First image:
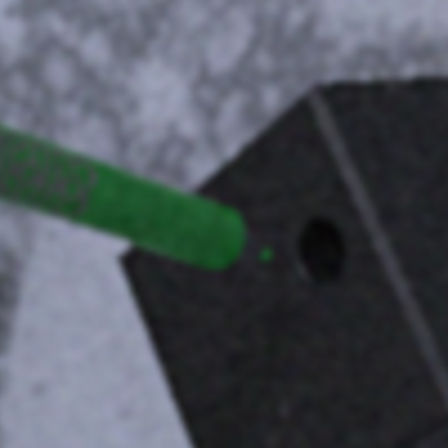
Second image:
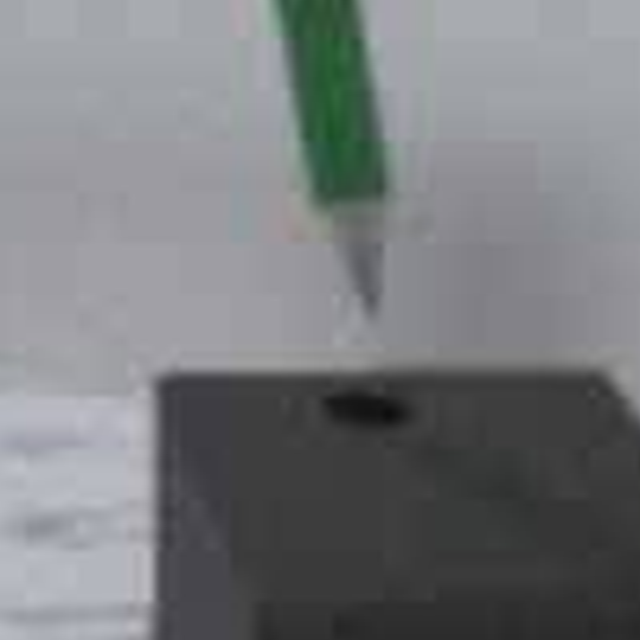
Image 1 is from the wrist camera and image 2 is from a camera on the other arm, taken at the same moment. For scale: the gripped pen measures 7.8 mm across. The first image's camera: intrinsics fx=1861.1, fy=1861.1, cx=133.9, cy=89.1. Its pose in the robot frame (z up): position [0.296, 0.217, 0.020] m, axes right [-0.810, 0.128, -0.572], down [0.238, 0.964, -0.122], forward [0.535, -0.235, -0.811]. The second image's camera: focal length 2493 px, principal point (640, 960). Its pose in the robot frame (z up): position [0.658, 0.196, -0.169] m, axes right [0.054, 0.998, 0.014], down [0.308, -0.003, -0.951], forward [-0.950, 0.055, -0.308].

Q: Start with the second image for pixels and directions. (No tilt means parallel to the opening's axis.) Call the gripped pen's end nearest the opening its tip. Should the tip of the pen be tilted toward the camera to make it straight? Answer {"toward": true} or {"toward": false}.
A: {"toward": false}
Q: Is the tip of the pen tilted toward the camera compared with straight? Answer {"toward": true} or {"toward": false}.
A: {"toward": true}
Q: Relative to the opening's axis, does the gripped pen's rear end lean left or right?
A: left
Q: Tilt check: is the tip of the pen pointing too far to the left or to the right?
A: right
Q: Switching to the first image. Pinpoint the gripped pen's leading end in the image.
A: (268, 255)
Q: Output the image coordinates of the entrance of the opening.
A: (319, 250)
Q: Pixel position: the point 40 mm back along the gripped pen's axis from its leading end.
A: (64, 184)
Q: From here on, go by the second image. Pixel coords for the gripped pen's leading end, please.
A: (374, 320)
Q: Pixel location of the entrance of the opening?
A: (371, 408)
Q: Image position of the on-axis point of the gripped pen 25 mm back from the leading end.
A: (324, 41)
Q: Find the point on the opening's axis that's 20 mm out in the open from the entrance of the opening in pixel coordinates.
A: (383, 204)
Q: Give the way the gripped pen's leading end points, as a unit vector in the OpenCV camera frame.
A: [0.14, 0.92, 0.35]
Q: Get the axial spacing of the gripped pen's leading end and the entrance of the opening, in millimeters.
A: 8.9 mm
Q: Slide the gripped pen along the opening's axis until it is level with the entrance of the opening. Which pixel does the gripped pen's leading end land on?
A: (368, 408)
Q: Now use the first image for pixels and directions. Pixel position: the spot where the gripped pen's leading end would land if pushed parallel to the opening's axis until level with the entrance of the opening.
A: (318, 249)
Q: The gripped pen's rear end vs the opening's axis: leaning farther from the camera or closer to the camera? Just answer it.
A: closer
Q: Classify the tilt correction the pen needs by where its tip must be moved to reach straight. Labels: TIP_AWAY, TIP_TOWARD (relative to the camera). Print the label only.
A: TIP_TOWARD
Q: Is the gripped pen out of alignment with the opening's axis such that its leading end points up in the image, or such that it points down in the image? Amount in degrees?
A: down, 16°
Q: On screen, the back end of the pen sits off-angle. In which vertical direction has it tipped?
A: Up
